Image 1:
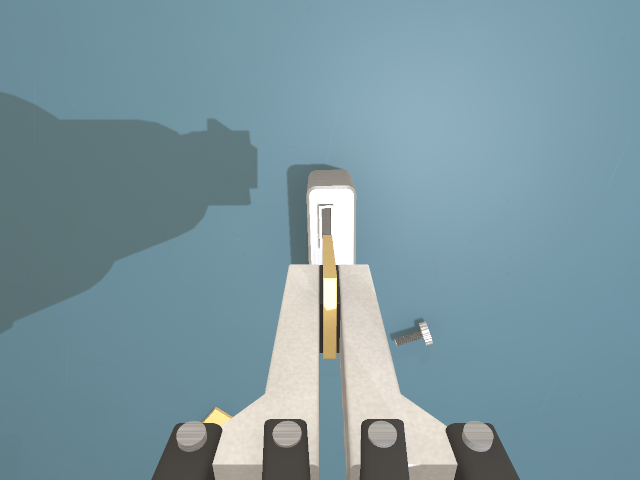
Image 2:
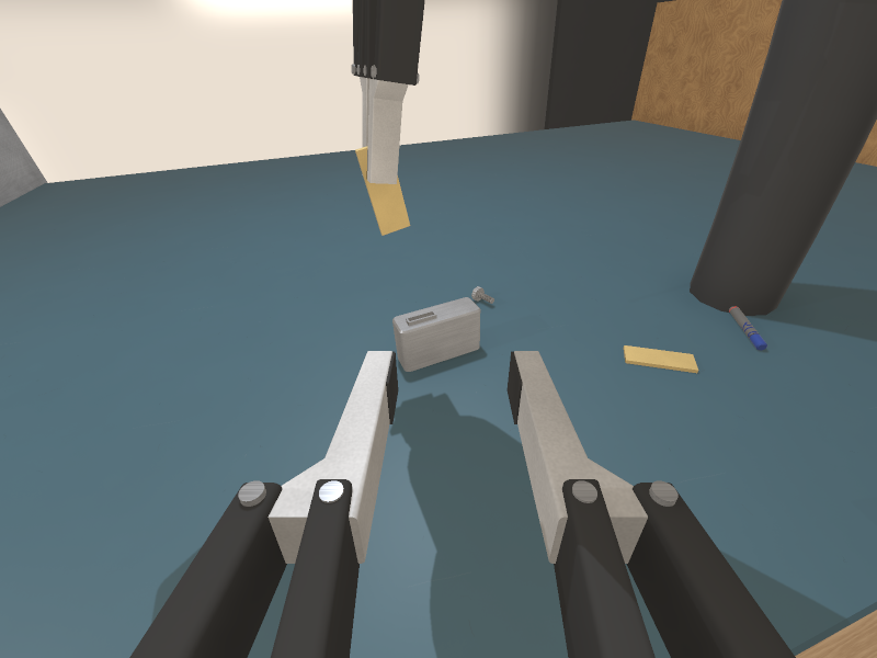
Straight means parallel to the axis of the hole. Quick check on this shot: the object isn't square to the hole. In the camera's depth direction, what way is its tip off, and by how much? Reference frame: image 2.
Away from the camera, 3°
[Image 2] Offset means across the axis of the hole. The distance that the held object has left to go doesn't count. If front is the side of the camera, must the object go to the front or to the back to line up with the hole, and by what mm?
To the back, 4 mm.
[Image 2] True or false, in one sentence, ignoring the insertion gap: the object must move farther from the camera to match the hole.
True, it must move farther from the camera.
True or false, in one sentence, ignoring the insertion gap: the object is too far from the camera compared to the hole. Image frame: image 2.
False, it is not too far from the camera.
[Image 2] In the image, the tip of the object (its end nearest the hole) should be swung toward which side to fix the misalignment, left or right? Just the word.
left
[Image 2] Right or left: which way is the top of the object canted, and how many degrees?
Left, 8 degrees
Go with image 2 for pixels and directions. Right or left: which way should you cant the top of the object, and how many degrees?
Right, 8 degrees
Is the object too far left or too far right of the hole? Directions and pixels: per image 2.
left
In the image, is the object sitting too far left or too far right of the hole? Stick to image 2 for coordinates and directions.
Left
